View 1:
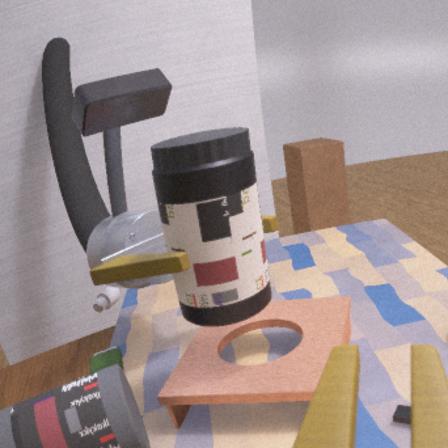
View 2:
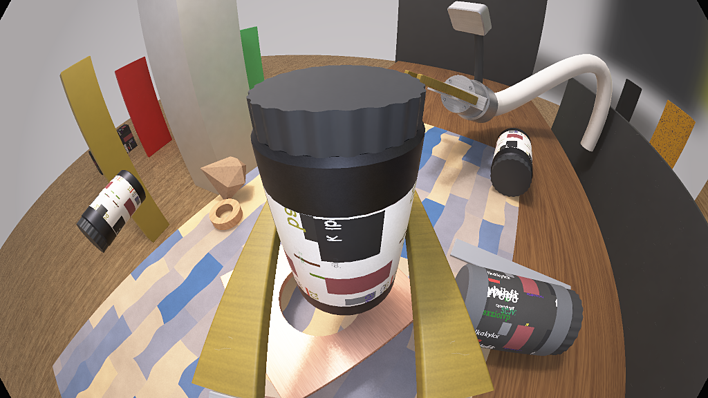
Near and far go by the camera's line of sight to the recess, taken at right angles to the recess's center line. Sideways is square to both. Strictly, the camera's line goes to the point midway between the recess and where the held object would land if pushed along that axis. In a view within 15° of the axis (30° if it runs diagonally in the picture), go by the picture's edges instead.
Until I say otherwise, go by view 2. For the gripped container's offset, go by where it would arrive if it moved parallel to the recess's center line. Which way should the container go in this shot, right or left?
It should go left.
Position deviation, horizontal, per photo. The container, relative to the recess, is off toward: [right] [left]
Right
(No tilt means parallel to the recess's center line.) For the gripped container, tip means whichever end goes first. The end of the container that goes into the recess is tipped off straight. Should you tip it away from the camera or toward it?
away
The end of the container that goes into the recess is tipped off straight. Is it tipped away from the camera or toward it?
toward
